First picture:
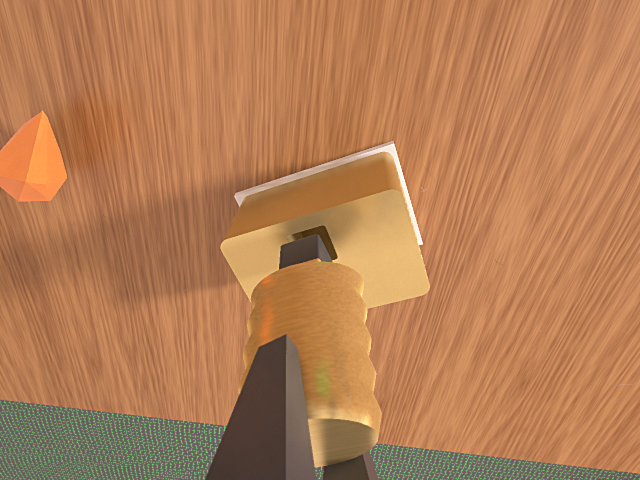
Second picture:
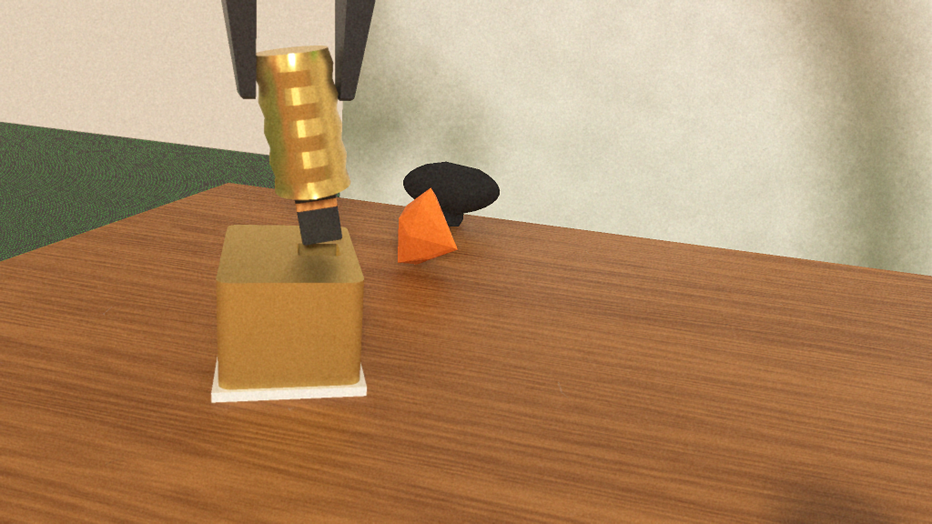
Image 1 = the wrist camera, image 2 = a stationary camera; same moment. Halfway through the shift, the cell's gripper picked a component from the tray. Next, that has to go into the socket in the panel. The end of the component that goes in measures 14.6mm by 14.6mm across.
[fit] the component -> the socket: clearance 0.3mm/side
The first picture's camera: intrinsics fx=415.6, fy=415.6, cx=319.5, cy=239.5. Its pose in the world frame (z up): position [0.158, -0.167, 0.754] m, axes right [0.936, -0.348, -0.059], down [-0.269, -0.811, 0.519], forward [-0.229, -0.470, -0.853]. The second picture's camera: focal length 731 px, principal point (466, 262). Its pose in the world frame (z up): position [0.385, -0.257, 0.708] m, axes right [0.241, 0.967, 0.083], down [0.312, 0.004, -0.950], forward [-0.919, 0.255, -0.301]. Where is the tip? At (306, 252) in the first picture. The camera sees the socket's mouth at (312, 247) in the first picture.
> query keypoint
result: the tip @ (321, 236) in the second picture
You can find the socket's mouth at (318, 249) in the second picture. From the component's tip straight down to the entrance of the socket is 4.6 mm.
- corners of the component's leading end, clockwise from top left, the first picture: (281, 245), (317, 233), (331, 260), (296, 270)
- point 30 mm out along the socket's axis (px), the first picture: (305, 299)
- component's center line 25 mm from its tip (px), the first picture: (306, 306)
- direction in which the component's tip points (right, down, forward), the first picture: [-0.02, -0.65, 0.76]
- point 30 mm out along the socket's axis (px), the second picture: (320, 170)
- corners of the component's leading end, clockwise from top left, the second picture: (301, 234), (338, 228), (341, 239), (303, 245)
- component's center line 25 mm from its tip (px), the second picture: (310, 171)
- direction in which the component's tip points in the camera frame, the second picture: [0.09, 0.93, 0.36]
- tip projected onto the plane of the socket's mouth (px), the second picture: (321, 248)
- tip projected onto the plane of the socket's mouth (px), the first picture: (307, 246)
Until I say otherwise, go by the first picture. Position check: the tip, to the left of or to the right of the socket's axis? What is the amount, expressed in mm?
1.7 mm left
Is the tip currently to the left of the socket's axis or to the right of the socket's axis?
left
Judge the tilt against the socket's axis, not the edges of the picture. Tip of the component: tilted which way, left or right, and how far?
6° to the left
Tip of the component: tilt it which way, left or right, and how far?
6° to the right
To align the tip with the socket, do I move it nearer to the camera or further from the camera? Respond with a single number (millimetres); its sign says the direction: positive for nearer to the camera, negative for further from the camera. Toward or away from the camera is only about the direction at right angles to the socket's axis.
-0.3
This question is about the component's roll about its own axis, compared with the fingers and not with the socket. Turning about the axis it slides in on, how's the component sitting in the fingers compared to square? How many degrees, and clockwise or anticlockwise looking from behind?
9 degrees clockwise
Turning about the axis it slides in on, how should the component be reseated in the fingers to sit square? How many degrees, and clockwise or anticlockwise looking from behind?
9 degrees anticlockwise
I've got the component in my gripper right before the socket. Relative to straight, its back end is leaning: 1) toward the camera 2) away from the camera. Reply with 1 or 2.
2
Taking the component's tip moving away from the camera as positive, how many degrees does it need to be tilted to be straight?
9°
